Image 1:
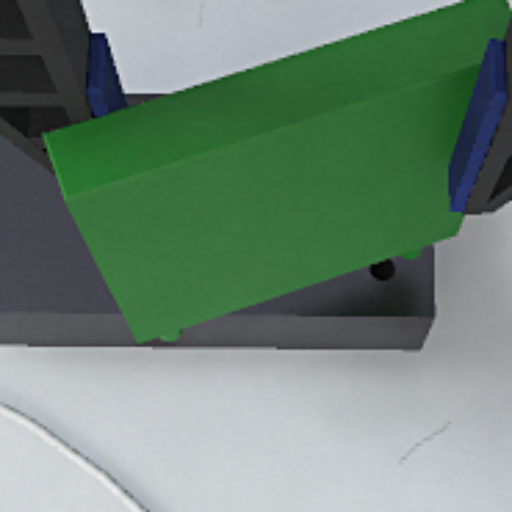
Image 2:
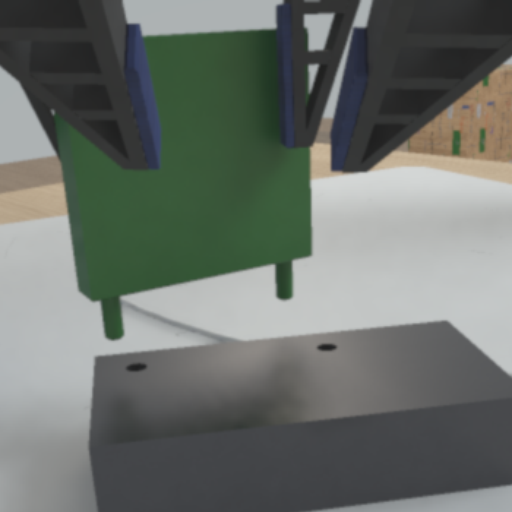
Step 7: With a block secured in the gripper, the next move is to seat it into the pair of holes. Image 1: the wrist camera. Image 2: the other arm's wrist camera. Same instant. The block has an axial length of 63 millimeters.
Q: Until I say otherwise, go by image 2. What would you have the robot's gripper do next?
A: Turn the block 21° clockwise, as seen from its top. Move the block 6 mm right and 7 mm towards the camera. Then push it straight in.

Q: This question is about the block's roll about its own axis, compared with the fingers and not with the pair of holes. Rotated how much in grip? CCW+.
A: +21°

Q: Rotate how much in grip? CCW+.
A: -21°
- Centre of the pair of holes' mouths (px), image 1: (261,267)
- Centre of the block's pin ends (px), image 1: (290,289)
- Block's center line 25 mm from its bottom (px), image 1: (290,230)
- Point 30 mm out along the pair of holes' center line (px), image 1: (256,194)
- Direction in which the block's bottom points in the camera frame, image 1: [-0.02, 0.22, 0.97]
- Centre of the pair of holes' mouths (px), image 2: (233,357)
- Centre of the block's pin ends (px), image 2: (204,317)
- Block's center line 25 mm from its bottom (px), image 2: (196,213)
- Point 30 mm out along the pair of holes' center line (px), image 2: (225,232)
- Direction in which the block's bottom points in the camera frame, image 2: [0.05, 0.92, 0.38]
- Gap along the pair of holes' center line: 8 mm
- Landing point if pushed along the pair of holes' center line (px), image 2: (206,348)
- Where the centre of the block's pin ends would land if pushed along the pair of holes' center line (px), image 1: (290,304)

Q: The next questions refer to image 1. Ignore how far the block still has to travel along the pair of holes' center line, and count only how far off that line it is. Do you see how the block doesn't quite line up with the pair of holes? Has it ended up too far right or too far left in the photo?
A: It's ended up too far right.

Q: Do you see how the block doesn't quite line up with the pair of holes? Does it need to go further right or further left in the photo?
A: It needs to go further left.
